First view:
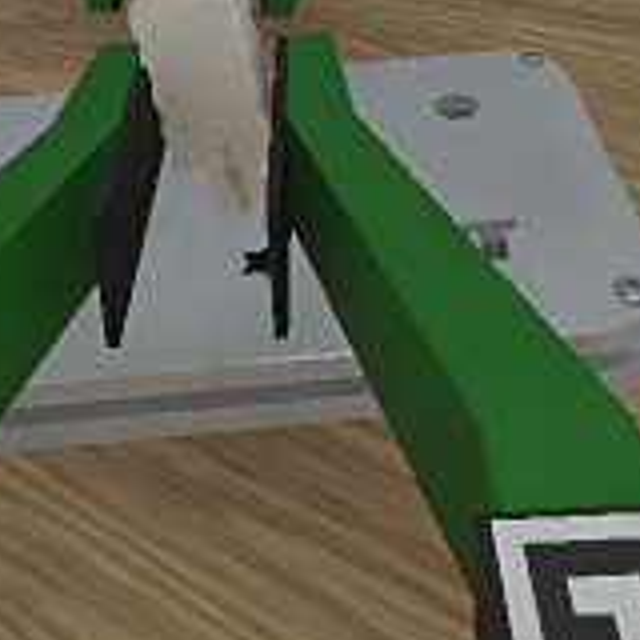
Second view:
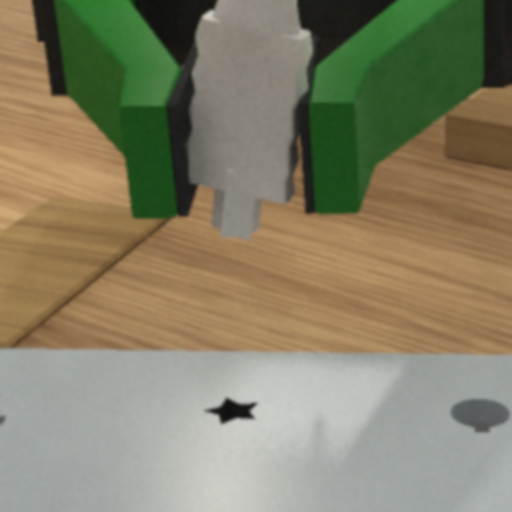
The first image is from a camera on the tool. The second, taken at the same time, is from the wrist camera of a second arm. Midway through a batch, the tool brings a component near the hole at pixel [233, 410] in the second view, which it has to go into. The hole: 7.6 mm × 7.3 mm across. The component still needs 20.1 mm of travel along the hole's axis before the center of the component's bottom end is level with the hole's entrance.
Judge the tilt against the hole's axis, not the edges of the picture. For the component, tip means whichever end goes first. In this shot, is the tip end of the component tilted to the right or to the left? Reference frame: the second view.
It's tilted to the left.
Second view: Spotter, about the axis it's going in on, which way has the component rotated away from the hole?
Clockwise
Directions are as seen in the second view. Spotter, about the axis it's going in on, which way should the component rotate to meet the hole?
Counterclockwise
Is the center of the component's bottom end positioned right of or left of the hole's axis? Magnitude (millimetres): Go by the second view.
right, 1.1 mm
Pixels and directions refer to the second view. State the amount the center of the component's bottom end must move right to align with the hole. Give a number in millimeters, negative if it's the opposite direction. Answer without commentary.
-1.1
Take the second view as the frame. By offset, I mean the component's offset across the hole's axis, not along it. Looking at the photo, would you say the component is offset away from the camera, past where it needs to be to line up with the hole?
Yes
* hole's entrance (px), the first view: (263, 261)
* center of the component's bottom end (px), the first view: (242, 198)
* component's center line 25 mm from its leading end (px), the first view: (191, 19)
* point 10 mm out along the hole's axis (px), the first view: (255, 200)
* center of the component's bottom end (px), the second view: (235, 231)
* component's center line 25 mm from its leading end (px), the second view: (253, 50)
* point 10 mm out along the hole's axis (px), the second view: (230, 343)
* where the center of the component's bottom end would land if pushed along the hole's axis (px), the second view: (239, 365)
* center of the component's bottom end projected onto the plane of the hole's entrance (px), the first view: (261, 332)
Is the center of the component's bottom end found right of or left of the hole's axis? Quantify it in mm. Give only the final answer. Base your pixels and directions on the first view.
left, 1.6 mm
